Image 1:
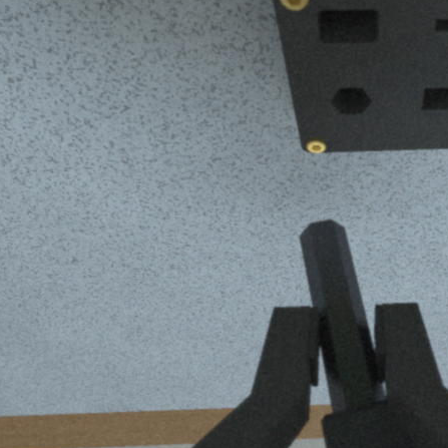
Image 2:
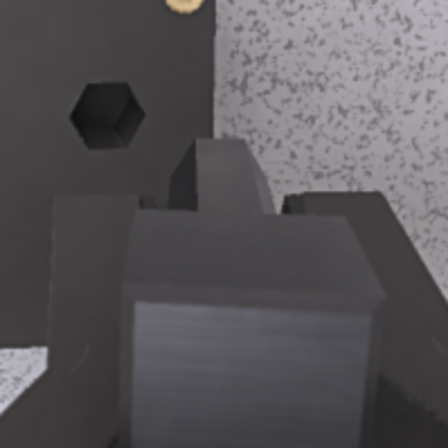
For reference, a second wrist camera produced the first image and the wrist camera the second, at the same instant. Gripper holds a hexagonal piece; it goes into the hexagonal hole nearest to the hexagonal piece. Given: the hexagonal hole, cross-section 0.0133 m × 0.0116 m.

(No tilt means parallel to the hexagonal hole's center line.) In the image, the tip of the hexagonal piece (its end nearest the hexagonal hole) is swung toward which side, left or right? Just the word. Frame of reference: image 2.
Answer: right

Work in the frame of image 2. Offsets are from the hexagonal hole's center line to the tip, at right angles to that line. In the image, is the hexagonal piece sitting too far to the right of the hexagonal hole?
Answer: Yes
